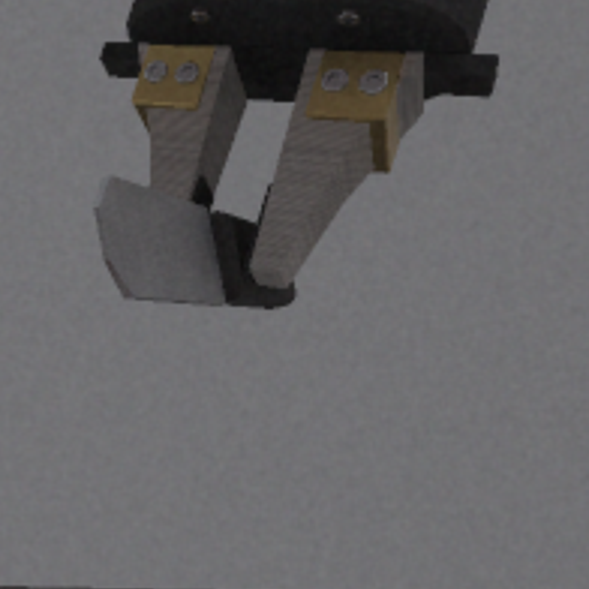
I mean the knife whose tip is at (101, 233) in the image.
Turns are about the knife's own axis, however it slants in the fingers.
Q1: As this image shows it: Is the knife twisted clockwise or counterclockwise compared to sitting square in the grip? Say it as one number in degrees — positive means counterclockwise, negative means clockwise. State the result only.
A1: 23

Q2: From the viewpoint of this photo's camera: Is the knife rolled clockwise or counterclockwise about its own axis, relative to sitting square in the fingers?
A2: Counterclockwise

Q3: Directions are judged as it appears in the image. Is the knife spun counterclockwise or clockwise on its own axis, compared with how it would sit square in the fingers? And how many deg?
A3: Counterclockwise, 23°
